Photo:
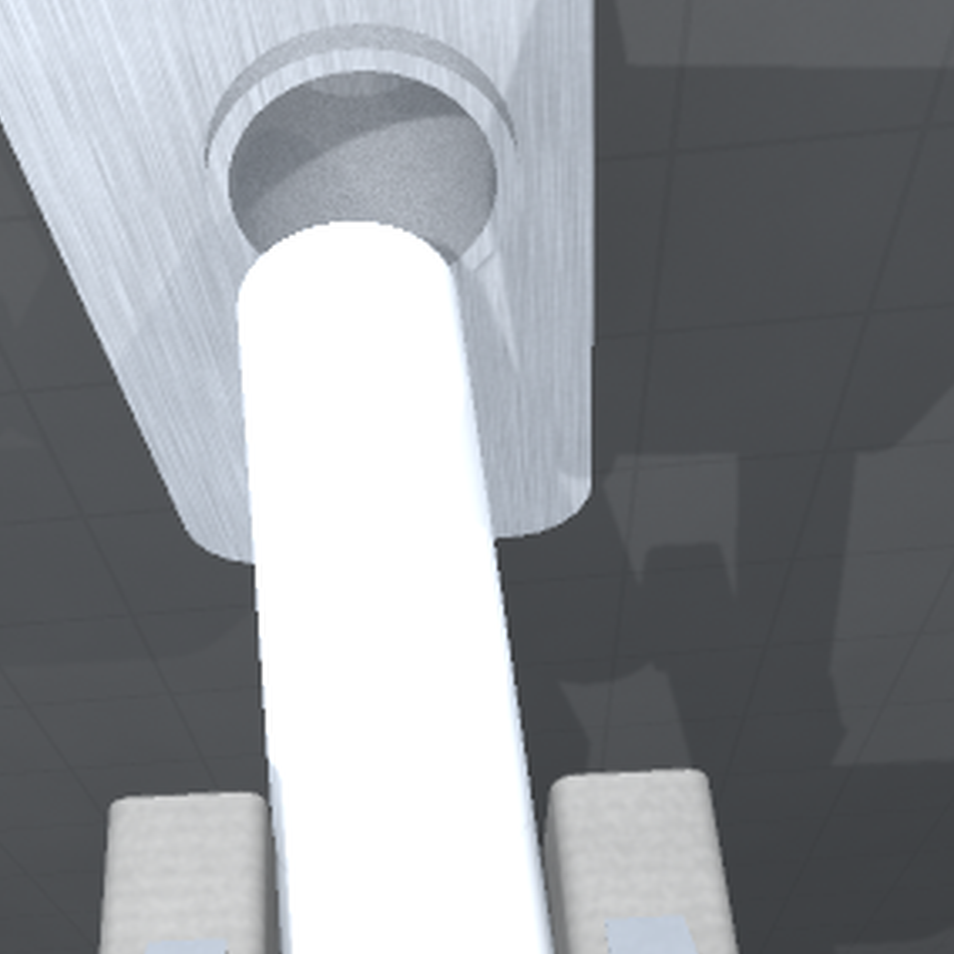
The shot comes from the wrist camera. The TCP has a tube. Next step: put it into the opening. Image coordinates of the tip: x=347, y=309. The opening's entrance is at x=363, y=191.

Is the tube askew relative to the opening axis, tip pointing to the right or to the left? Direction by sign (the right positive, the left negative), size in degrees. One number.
-3
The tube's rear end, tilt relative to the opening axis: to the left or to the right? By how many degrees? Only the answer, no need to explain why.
right, 3°
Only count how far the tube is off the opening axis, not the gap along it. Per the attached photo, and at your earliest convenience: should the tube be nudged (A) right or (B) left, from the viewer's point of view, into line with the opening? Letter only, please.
A
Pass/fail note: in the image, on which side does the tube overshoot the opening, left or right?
Left
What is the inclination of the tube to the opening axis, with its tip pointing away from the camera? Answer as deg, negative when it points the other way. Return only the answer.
-1
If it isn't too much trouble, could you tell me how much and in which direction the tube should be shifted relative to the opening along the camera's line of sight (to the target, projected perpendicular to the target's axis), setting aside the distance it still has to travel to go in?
4.4 mm toward the camera
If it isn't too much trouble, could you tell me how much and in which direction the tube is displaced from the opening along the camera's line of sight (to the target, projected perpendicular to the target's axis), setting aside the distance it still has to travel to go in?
4.4 mm away from the camera
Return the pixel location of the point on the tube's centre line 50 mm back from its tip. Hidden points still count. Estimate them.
x=401, y=810
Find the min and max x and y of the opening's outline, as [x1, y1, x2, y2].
[228, 70, 496, 293]
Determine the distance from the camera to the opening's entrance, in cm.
13.9 cm
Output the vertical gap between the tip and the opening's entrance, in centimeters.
0.96 cm
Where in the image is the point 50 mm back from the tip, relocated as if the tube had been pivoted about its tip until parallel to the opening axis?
x=367, y=809
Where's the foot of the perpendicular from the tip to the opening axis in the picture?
x=366, y=272
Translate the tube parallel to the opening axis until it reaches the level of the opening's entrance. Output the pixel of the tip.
x=344, y=230
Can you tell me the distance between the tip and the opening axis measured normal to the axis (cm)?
0.48 cm
